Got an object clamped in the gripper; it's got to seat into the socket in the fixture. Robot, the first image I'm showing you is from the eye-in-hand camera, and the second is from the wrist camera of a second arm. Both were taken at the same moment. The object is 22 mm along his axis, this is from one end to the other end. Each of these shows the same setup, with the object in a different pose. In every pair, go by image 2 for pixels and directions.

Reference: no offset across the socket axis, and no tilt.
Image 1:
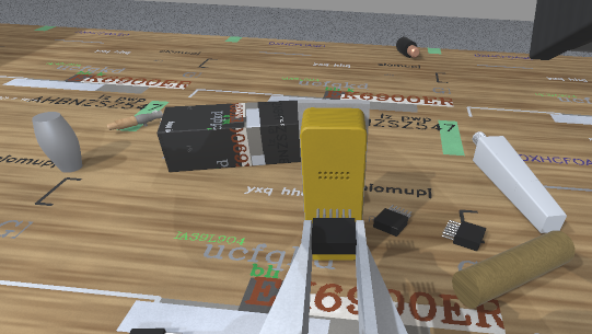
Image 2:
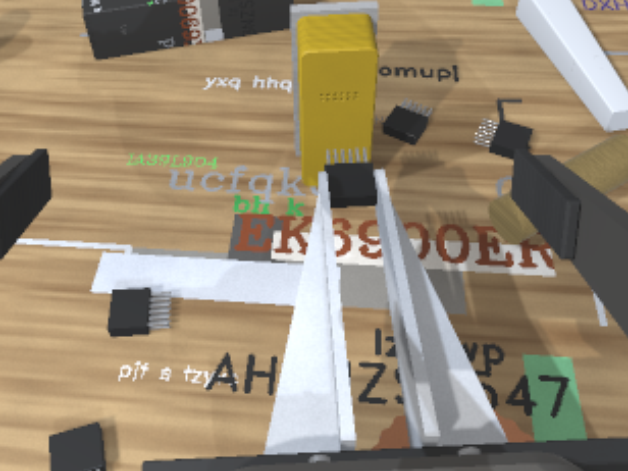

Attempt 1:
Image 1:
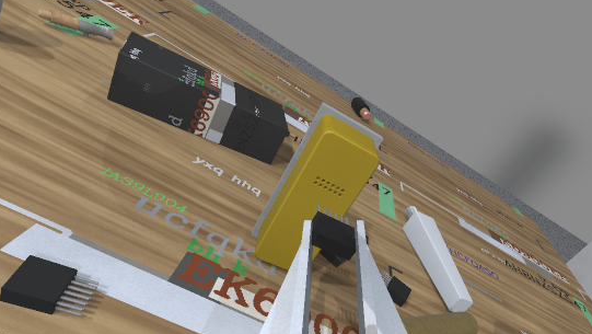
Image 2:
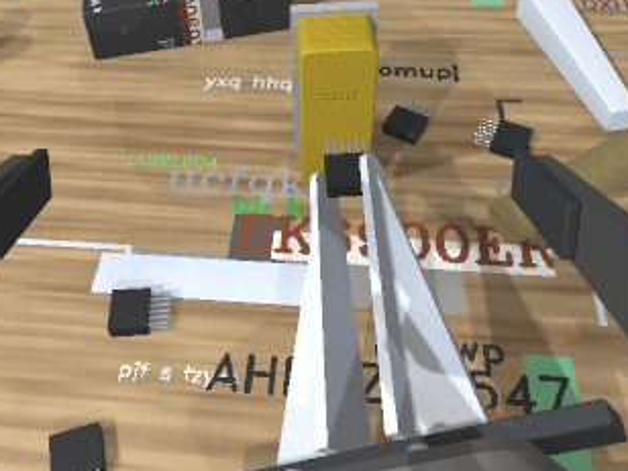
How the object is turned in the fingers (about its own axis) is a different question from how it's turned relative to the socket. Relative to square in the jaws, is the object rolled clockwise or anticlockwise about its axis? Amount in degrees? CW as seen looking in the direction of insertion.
Clockwise, 30 degrees

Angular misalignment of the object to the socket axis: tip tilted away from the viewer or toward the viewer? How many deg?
0 degrees

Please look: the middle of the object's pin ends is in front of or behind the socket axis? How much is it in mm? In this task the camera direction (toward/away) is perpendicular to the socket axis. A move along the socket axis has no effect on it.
0.0 mm
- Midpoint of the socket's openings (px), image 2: (338, 96)

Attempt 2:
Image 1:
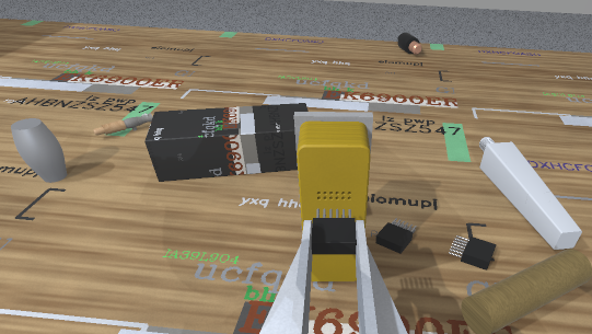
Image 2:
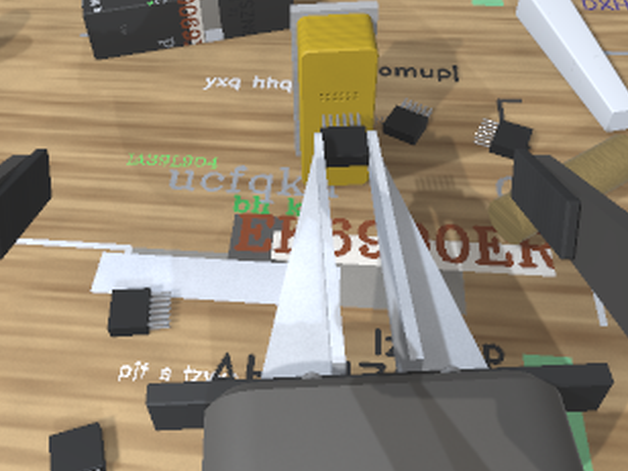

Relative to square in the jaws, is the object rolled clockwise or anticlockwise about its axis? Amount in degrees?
0 degrees

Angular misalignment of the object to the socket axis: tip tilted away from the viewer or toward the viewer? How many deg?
Away, 1 degree

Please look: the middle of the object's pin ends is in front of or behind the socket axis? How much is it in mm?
Behind, 1.5 mm
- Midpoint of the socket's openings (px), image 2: (338, 96)

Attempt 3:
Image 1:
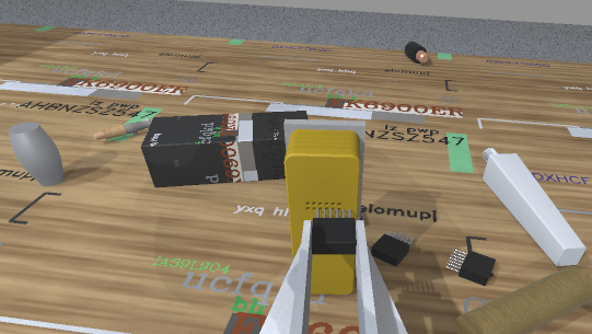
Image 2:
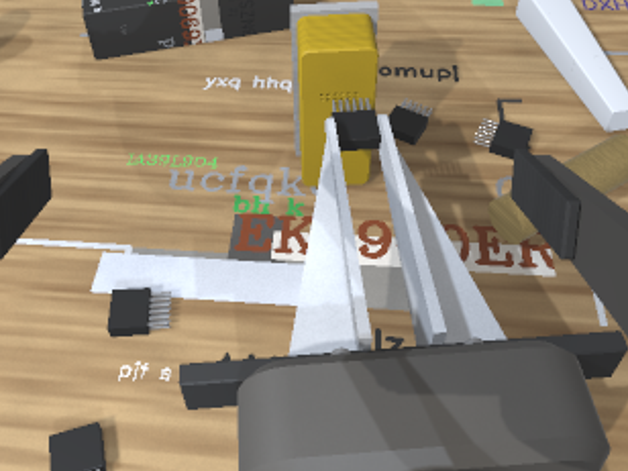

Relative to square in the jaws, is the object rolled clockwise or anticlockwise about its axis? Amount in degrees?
0 degrees

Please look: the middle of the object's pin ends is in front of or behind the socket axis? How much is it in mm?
Behind, 2.2 mm
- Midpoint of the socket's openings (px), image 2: (338, 96)

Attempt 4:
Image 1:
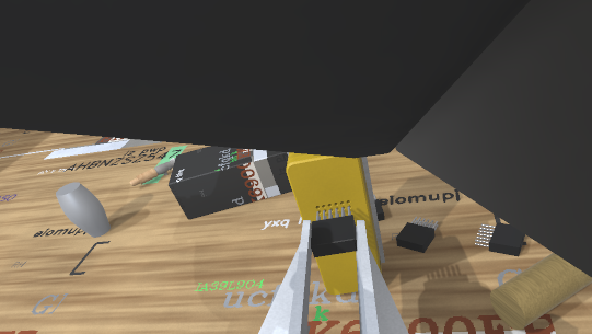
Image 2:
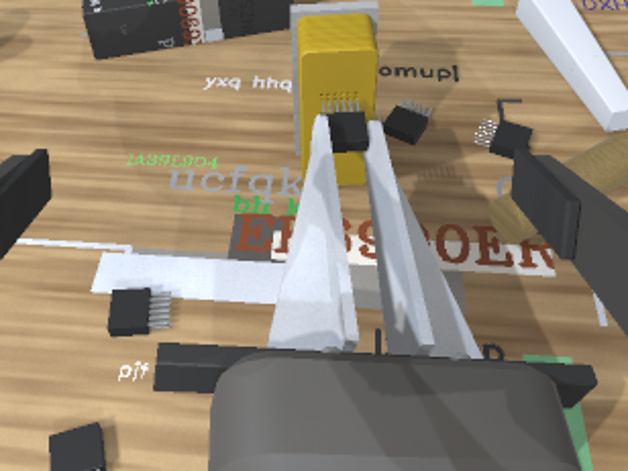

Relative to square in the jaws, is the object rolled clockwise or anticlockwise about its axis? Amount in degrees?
Anticlockwise, 12 degrees

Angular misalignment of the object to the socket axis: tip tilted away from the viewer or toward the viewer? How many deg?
0 degrees

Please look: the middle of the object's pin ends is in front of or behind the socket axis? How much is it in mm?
0.0 mm
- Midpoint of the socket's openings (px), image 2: (338, 96)
